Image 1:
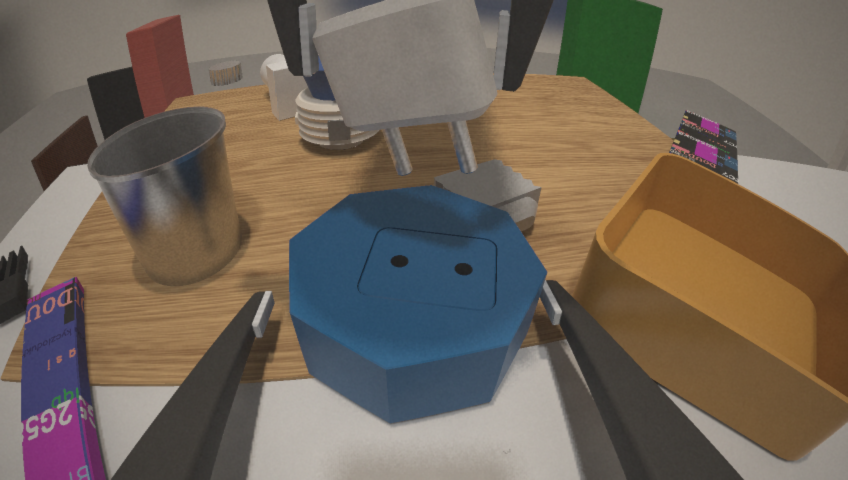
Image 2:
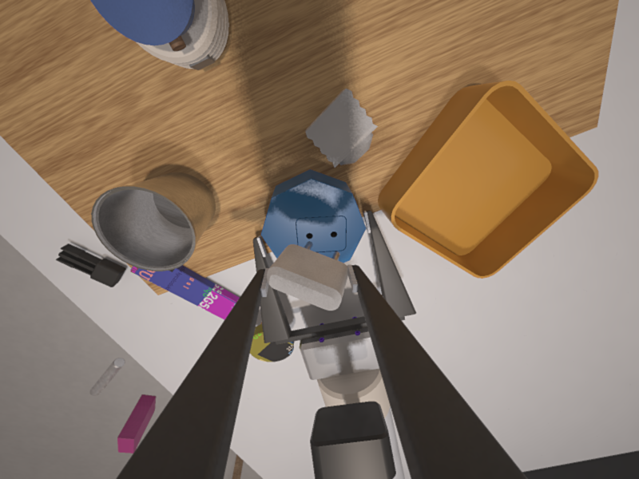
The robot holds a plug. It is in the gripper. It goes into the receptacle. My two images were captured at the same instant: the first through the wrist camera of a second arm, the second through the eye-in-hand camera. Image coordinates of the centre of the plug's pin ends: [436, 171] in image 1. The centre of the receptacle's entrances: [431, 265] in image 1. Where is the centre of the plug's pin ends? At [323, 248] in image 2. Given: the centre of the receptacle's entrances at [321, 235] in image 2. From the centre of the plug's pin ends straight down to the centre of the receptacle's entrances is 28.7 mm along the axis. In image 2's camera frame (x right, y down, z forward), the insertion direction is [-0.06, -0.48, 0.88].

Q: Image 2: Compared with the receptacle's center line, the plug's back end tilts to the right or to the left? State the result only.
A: Left
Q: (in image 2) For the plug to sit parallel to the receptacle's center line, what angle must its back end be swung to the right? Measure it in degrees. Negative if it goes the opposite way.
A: +18.3
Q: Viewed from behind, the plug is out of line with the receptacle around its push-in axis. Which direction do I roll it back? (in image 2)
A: Counterclockwise
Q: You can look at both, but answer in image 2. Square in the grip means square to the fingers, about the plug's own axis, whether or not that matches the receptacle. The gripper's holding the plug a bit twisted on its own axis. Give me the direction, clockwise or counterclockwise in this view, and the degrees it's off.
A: Clockwise, 16.0°
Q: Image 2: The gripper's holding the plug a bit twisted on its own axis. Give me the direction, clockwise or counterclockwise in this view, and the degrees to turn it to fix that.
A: Counterclockwise, 16.0°
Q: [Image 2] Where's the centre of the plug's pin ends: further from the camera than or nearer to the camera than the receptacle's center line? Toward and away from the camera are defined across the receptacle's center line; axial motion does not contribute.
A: Nearer
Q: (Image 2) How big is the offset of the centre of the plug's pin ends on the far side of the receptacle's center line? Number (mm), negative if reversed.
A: -4.9
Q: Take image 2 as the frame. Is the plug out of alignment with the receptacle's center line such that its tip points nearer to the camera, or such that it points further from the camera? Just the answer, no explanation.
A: Further
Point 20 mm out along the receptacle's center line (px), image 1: [434, 209]
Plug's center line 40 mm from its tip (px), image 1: [388, 22]
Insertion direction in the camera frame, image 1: [-0.03, 0.77, 0.64]
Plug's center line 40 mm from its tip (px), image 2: [304, 286]
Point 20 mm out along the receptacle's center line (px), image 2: [323, 248]
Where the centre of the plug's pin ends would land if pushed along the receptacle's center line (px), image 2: [320, 229]
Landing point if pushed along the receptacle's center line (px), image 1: [431, 254]
